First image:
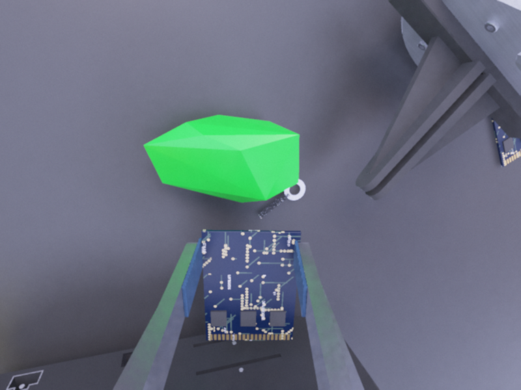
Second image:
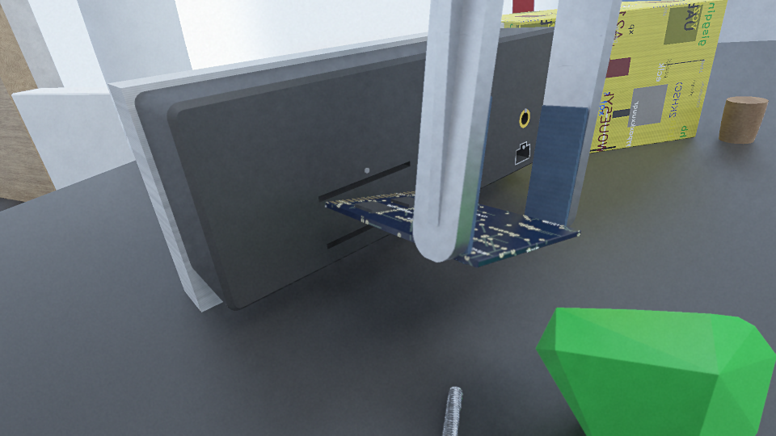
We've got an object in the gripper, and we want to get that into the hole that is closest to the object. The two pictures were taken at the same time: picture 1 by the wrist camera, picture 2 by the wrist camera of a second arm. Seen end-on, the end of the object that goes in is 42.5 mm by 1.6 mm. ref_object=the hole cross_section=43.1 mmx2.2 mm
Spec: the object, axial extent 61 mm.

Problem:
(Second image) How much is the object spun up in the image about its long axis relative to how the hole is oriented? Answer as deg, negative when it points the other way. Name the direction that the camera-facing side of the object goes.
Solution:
13

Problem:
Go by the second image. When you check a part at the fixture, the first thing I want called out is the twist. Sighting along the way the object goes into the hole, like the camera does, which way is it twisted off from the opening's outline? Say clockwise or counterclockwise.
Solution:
clockwise

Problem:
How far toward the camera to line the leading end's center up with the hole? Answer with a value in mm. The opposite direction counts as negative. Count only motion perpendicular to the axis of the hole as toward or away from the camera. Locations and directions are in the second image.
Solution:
-3.9

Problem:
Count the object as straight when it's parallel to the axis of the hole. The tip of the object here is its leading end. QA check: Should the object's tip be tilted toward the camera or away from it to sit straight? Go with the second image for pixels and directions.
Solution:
The tip should be tilted 4° toward the camera.

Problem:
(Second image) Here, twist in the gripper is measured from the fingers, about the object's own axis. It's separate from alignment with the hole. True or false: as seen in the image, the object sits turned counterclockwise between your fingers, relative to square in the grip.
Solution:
True

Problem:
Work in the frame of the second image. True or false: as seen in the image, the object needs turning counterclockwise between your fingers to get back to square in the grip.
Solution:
False

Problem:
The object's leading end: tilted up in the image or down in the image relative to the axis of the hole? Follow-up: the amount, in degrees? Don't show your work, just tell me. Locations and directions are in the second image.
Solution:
3 degrees down

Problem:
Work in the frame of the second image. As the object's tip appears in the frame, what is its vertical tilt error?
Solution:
Tip tilted down
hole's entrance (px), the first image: (239,364)
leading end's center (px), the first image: (249,339)
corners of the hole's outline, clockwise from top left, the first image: (195,371), (279,353), (281,356), (196,375)
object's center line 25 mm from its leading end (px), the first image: (250,298)
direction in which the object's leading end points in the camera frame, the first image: [-0.03, 0.93, 0.37]
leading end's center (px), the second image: (378,197)
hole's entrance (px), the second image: (367,180)
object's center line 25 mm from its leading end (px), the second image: (429,213)
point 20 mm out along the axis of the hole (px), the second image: (404,193)
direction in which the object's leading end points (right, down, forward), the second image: [-0.63, -0.23, 0.74]
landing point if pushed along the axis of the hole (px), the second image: (356,188)
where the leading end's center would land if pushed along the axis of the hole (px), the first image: (250,359)
